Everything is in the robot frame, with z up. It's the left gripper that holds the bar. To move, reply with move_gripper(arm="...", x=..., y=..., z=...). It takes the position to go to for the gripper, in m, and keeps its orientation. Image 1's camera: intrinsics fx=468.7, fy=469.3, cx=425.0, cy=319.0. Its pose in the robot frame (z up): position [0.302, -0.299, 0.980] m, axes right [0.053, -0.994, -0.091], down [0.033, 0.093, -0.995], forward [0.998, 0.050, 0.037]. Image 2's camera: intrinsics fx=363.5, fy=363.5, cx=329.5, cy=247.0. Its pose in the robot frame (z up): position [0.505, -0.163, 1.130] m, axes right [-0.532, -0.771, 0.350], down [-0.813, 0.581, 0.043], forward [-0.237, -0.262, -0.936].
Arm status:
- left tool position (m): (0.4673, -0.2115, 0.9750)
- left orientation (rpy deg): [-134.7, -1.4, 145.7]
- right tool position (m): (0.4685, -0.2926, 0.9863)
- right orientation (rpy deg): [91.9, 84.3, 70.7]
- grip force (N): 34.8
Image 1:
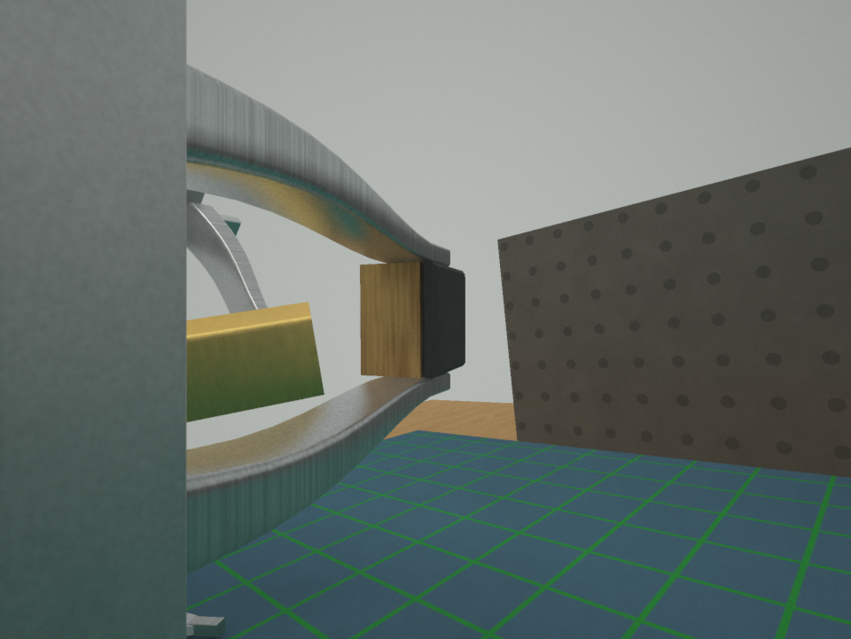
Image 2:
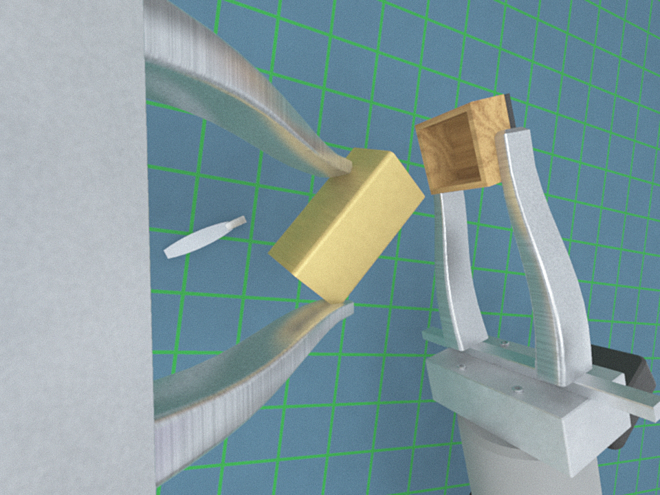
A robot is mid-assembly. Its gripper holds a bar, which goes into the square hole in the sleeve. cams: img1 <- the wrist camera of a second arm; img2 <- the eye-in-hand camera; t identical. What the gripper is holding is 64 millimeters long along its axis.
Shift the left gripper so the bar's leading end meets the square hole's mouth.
move_gripper(arm="left", x=0.4590, y=-0.2393, z=0.9824)
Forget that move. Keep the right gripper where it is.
move_gripper(arm="right", x=0.4685, y=-0.2926, z=0.9863)
